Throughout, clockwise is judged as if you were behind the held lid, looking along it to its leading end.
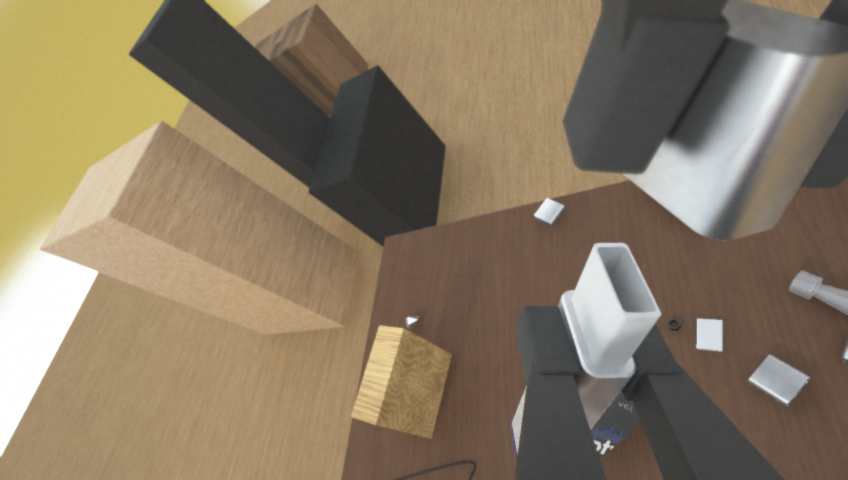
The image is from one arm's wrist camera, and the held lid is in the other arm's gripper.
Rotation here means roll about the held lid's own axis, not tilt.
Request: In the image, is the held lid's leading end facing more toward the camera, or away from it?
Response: Away
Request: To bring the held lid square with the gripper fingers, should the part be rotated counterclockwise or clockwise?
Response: Clockwise
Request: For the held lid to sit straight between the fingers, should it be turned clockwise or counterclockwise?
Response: Clockwise
